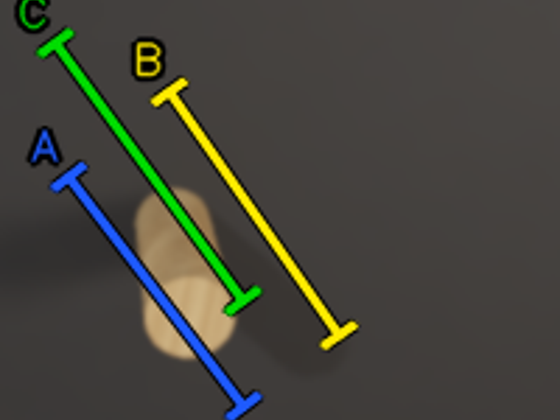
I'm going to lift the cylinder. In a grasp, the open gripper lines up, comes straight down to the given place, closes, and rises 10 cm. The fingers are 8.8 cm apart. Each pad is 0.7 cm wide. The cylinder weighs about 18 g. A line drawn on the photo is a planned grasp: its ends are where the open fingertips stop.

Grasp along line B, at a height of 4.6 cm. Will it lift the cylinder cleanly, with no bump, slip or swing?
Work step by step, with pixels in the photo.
Open fingertips: (169, 91) and (339, 335)
Way in: clear.
Between the pads: nothing. They close 1.2 cm to the side of it.
Answer: No.
